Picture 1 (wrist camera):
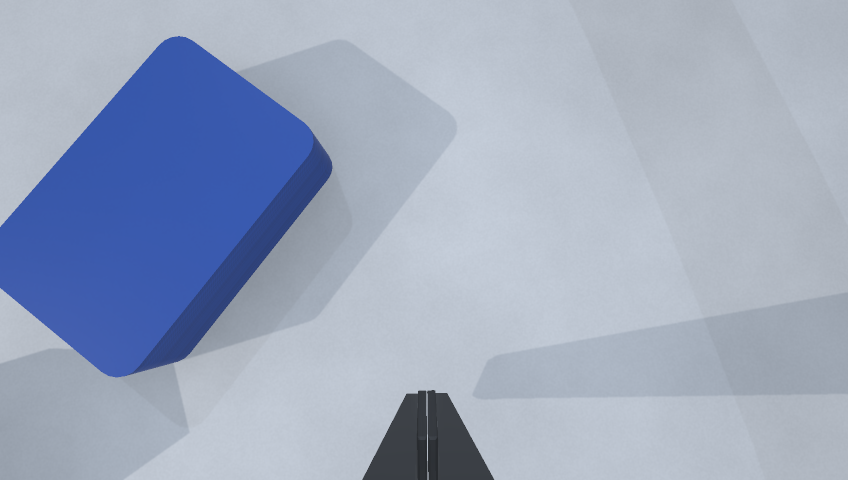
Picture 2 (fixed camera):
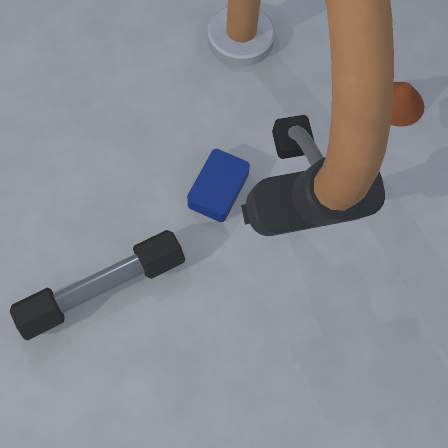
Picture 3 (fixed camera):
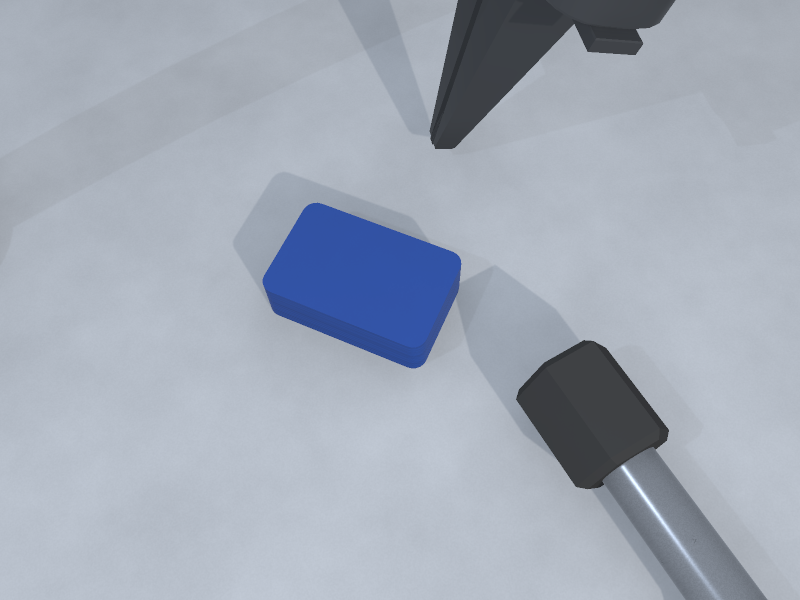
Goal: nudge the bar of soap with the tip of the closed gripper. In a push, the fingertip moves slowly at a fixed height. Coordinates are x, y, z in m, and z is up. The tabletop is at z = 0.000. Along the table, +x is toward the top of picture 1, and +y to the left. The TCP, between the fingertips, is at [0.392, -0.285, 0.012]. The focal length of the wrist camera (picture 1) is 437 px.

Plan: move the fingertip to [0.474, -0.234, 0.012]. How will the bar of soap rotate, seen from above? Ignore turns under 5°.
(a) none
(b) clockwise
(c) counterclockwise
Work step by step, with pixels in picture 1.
The push goes from [427, 408] to [247, 107].
In picture 1, it goes mostly up.
The center of mass is at [175, 207].
The push's line passes right of the center of mass.
Pushing up, right of the center of mass, turns it counterclockwise.
Answer: c

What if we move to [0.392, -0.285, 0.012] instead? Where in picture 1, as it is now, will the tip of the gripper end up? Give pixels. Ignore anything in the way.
[427, 407]
